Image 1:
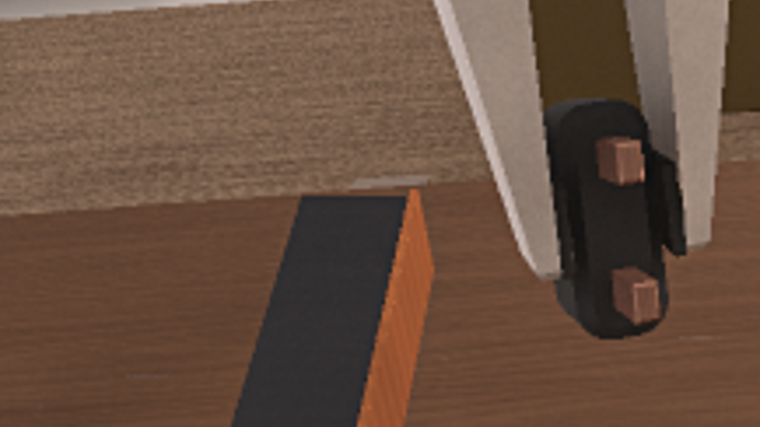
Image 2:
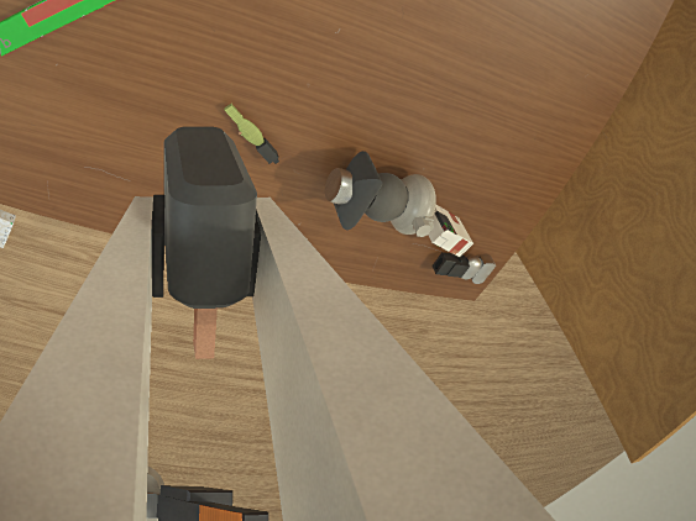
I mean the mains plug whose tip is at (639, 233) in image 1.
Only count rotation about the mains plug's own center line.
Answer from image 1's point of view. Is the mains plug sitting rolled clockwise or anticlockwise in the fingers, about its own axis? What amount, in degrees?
2° clockwise

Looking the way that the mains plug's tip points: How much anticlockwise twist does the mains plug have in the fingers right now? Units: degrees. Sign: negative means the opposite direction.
+2
